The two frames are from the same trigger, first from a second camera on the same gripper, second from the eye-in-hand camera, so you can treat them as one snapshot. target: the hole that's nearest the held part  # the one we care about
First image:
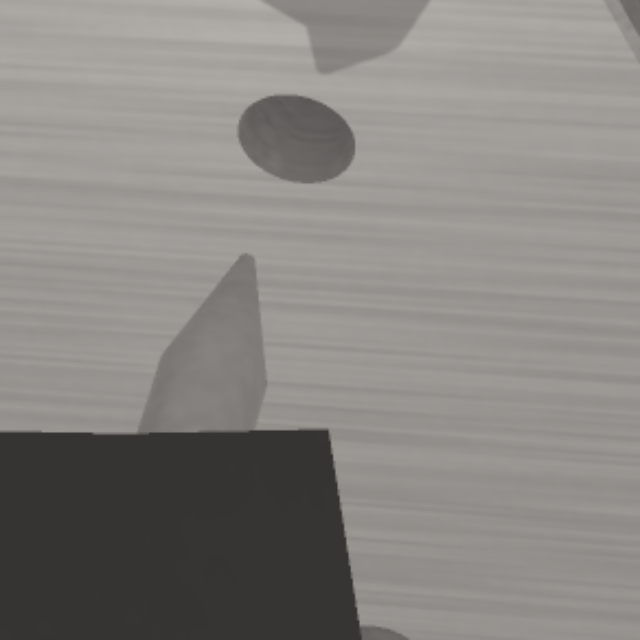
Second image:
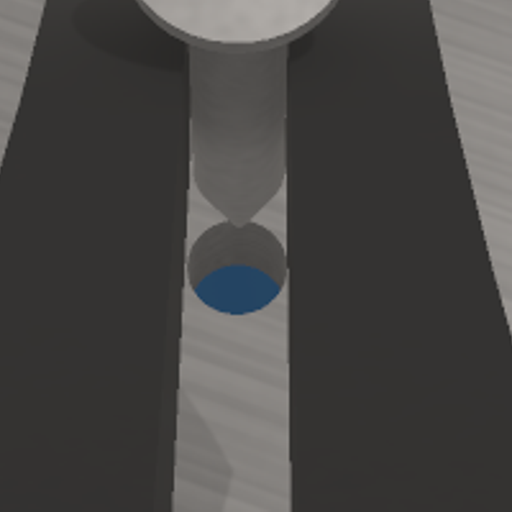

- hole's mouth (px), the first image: (296,139)
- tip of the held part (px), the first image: (247,259)
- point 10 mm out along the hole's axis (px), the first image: (247,307)
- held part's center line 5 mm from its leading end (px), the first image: (220,349)
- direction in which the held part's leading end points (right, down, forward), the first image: [0.15, -0.73, 0.67]
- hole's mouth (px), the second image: (237,266)
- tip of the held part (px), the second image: (239,221)
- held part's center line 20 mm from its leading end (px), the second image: (238,45)
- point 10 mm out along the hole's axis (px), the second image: (236,190)
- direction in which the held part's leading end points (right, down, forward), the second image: [-0.01, 0.51, 0.86]
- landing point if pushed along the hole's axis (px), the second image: (239,280)
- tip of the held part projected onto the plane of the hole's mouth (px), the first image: (286,128)
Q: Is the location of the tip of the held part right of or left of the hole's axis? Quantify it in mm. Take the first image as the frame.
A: left, 0.6 mm
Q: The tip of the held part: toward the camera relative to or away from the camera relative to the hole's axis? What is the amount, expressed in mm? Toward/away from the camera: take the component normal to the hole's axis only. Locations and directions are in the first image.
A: toward, 0.5 mm
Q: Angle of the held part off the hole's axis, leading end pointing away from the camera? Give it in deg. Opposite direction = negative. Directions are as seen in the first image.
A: 0
